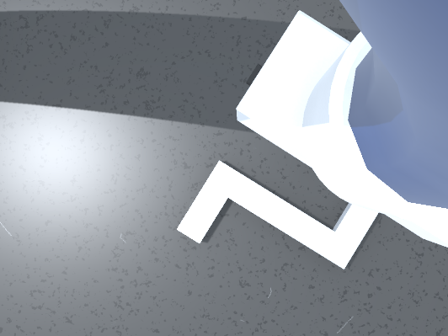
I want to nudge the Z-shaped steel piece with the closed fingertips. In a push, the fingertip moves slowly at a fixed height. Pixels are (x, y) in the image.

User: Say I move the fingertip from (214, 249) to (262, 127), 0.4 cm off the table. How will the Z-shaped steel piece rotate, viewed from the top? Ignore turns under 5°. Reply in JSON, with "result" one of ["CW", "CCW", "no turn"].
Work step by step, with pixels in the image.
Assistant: In the image, it goes mostly up.
The center of mass is at (280, 214).
The push's line passes left of the center of mass.
Pushing up, left of the center of mass, turns it clockwise.
Answer: {"result": "CW"}
